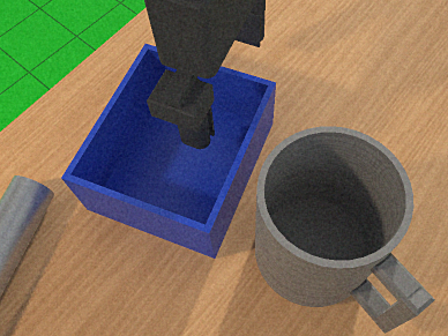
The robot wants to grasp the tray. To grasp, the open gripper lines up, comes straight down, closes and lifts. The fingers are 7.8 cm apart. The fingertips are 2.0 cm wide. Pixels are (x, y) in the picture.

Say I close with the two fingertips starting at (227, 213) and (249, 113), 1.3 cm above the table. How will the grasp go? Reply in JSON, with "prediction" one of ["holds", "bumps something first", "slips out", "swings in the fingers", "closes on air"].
{"prediction": "bumps something first"}
